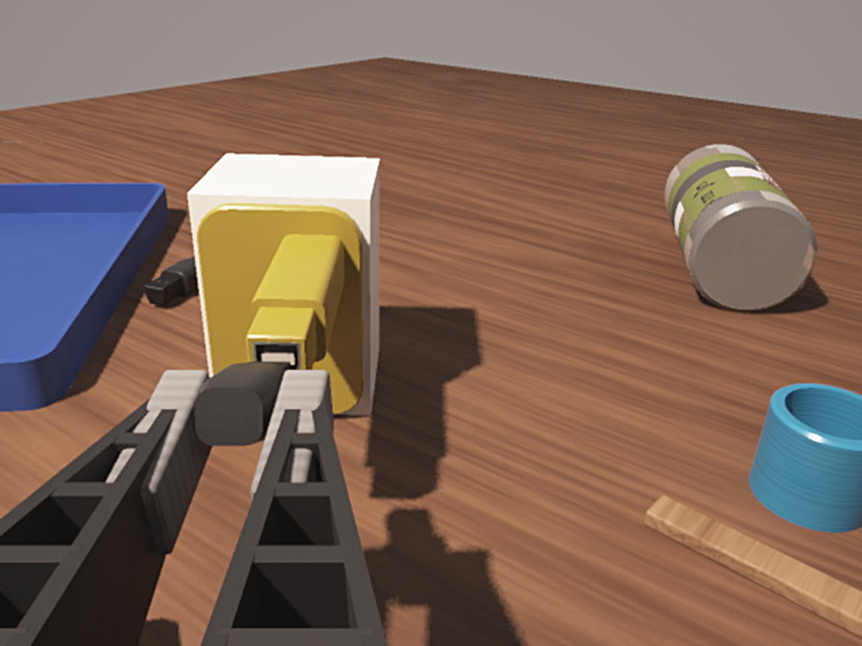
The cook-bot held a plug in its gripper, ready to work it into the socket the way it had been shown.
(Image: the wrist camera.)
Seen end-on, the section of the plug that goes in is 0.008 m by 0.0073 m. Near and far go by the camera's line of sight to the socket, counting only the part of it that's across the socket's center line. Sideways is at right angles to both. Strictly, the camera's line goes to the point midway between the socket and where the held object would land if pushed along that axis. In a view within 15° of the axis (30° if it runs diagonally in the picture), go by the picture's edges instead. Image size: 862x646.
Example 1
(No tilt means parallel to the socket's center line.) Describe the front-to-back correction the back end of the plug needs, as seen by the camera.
Leaning away from the camera

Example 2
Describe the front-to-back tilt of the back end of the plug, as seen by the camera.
Leaning toward the camera

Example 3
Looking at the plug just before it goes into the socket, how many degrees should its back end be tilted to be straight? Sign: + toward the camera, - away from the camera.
-19°

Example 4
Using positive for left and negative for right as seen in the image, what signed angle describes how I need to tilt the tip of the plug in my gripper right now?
7°

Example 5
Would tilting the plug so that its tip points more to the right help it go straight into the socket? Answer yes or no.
no
